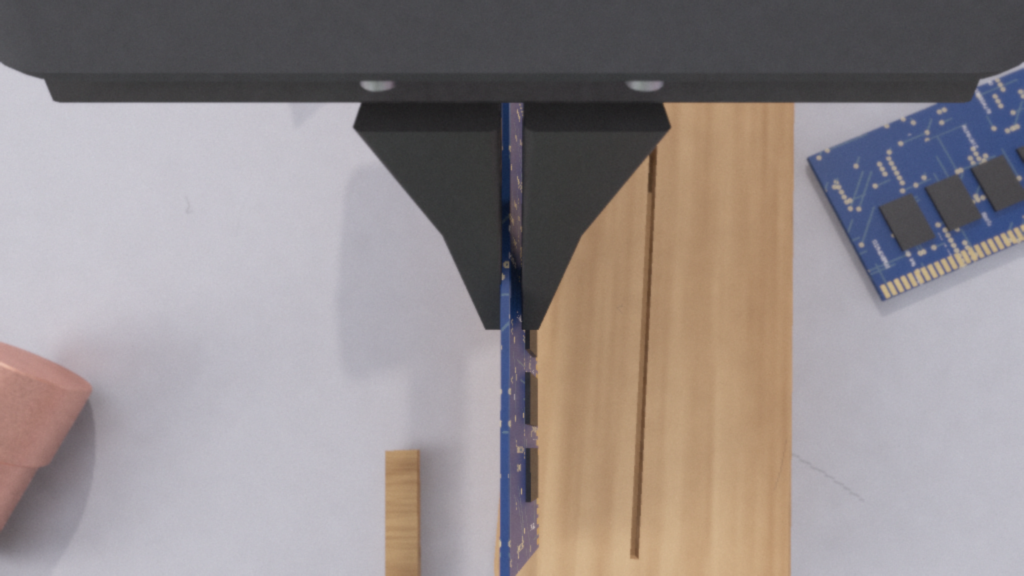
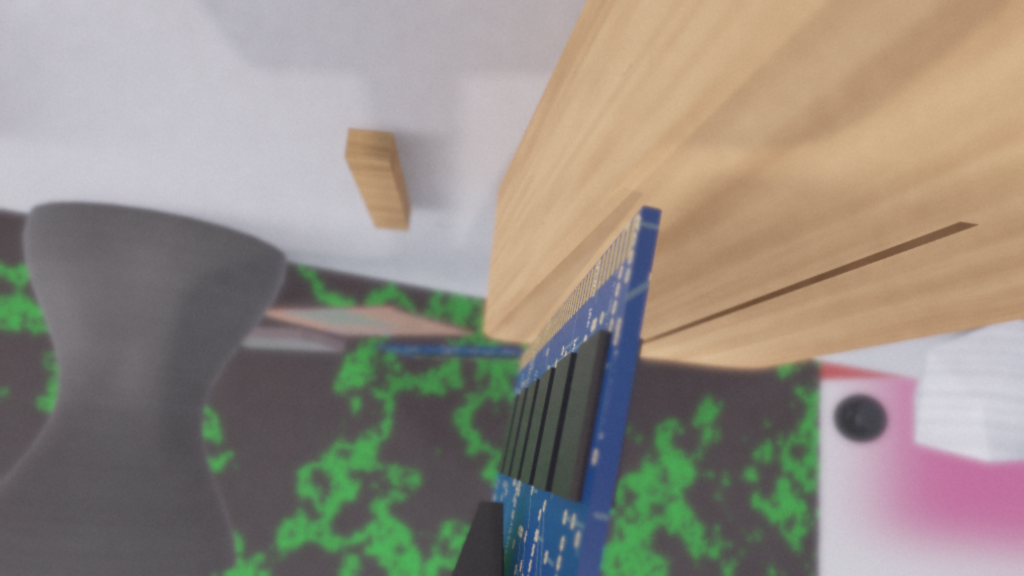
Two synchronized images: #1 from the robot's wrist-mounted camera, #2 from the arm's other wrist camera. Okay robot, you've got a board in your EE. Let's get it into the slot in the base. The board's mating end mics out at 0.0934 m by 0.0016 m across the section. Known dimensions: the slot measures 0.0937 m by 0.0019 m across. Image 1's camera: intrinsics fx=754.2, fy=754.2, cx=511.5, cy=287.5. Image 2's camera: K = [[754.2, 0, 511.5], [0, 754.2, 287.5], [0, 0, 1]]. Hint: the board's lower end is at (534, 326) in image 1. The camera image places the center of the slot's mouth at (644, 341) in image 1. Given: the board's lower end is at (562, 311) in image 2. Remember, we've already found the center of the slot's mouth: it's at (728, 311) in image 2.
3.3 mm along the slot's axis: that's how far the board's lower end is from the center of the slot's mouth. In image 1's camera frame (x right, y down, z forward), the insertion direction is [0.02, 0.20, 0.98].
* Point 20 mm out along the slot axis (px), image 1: (659, 328)
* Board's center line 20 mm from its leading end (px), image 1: (522, 310)
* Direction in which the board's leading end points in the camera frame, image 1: [0.14, 0.21, 0.97]
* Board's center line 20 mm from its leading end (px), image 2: (533, 455)
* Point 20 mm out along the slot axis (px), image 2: (724, 450)
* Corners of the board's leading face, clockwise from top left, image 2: (635, 212), (654, 217), (531, 353), (523, 351)
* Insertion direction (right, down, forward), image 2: [0.09, -0.97, 0.21]
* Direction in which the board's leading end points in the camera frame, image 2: [0.20, -0.95, 0.22]
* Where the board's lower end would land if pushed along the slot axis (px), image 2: (564, 288)
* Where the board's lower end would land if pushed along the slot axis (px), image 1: (533, 328)
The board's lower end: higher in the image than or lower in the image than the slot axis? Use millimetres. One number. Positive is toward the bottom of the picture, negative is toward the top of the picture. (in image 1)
-3
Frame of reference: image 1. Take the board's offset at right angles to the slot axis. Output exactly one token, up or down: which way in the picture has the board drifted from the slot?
up
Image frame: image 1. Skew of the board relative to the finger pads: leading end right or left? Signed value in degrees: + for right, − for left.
8
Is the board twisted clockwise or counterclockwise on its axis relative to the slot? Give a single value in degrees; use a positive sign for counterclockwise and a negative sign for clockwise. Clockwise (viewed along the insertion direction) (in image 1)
5
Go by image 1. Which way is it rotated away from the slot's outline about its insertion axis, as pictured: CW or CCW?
CCW
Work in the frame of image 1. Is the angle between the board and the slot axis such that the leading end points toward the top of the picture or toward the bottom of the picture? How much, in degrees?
1 deg down
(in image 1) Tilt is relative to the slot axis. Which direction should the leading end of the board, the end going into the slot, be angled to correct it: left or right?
left
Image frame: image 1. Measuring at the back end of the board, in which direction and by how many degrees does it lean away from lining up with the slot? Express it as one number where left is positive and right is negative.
+6°
